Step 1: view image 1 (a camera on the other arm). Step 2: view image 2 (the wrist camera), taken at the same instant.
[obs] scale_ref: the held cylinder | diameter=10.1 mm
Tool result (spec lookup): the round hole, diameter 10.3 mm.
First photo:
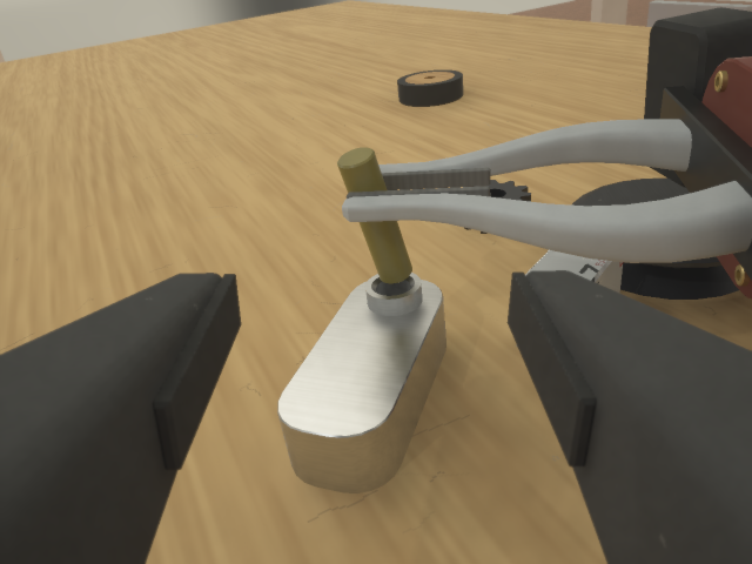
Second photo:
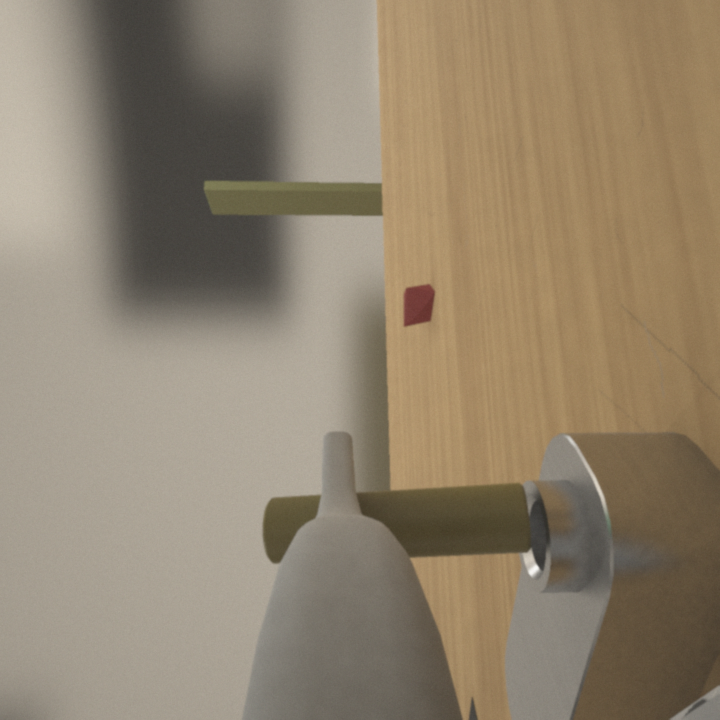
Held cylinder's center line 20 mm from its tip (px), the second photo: (391, 524)

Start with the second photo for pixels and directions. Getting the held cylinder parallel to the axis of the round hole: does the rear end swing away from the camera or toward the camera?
Toward

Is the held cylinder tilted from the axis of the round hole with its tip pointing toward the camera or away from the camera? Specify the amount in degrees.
Toward, 12°
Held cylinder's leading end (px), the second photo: (526, 517)
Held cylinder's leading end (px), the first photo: (396, 273)

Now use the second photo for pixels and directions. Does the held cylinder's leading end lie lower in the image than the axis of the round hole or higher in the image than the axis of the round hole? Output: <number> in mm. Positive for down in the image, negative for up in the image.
-3

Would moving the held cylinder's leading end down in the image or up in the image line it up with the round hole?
Down

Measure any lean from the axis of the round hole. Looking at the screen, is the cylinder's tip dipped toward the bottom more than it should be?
No

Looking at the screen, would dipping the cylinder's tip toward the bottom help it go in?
Yes
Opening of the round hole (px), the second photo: (532, 535)
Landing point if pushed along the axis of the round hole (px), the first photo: (396, 277)
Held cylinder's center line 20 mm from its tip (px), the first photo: (376, 217)

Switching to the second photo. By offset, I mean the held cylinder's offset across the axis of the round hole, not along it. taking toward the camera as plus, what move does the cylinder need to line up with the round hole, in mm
-3 mm
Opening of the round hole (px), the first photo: (392, 284)
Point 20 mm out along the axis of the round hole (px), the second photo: (399, 537)
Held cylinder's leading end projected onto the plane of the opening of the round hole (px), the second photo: (535, 516)

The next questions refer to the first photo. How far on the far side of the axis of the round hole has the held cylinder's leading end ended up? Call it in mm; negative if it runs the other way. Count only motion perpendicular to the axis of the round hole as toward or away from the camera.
3
